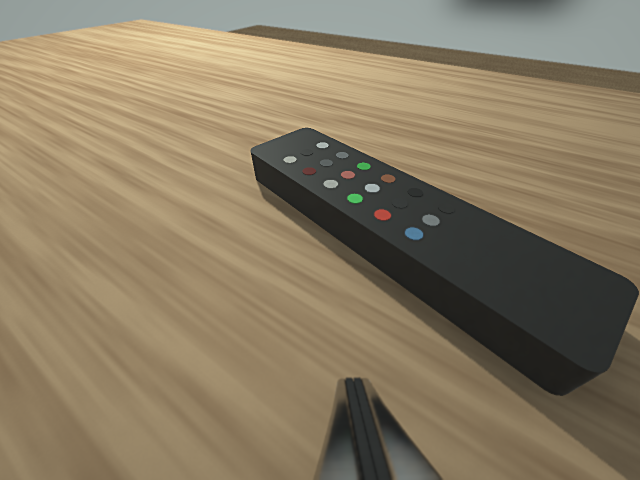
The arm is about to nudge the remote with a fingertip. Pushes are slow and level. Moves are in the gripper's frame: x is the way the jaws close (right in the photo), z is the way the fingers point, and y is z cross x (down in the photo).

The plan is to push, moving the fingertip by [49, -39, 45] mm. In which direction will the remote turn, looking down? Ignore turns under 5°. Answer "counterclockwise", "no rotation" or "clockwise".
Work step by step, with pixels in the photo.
The push goes from [352, 384] to [448, 241].
In the photo, it goes mostly up.
The center of mass is at [389, 215]. Projected to the push's height, it's at [388, 220].
The push's line passes right of the center of mass.
Pushing up, right of the center of mass, turns it counterclockwise.
Answer: counterclockwise
